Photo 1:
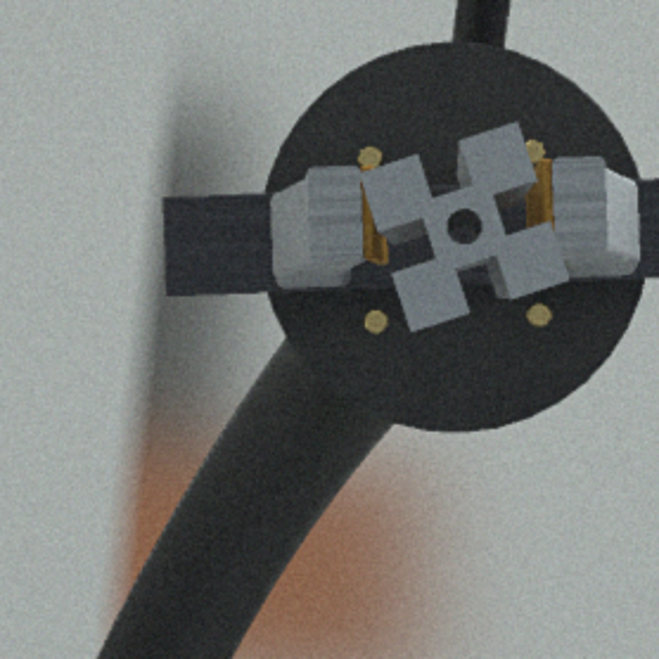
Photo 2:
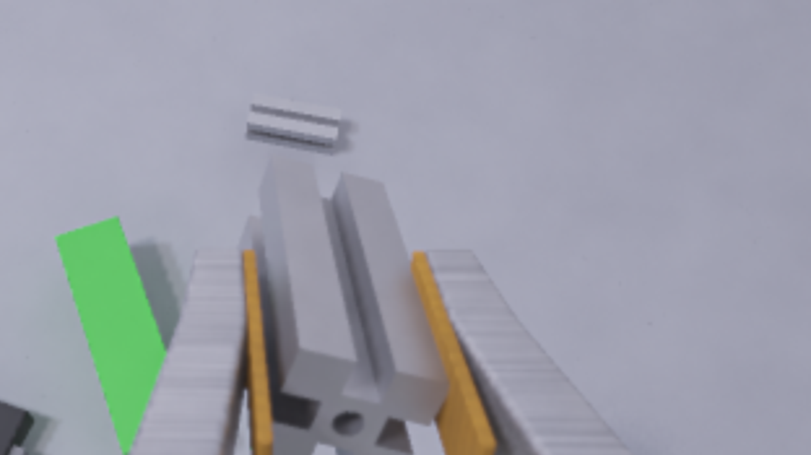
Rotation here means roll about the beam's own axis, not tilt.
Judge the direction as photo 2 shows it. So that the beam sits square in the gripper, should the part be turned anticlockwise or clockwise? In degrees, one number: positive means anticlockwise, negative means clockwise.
16
